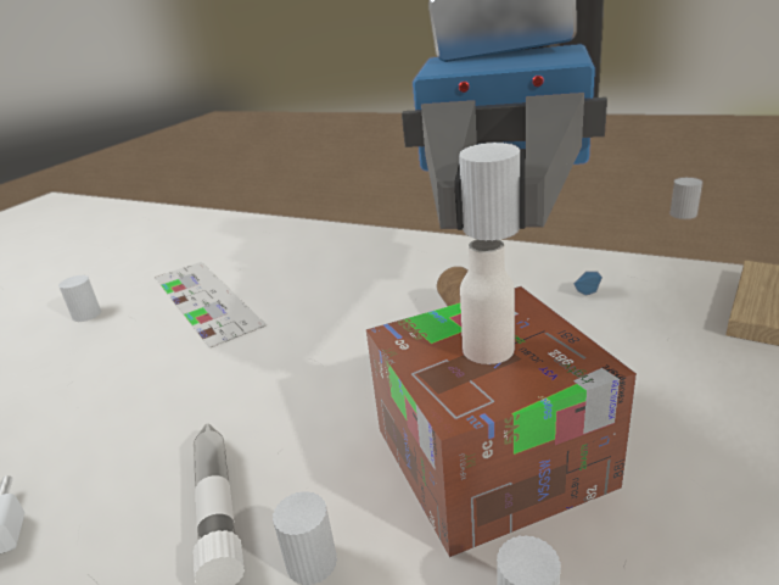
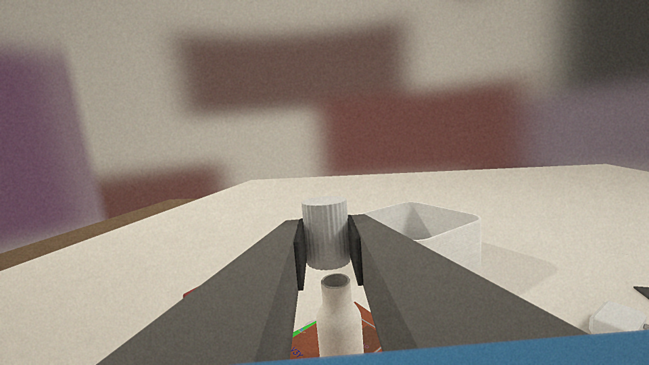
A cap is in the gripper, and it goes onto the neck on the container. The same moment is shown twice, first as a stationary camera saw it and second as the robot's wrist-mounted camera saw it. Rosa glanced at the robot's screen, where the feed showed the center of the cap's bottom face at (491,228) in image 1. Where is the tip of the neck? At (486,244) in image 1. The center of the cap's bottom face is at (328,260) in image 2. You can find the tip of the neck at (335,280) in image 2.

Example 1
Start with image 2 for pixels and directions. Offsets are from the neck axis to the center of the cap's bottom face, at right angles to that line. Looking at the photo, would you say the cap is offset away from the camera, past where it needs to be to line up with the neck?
Yes
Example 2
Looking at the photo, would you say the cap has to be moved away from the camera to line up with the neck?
No
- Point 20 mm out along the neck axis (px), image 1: (485,192)
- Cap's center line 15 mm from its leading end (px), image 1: (490,188)
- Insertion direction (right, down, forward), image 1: [0.10, 0.87, 0.48]
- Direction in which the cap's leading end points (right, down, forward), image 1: [0.12, 0.85, 0.51]
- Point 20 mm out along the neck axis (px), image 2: (331,237)
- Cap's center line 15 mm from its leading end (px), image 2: (326,228)
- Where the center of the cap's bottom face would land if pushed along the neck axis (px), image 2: (330,276)
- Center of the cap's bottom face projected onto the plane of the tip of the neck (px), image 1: (491,248)
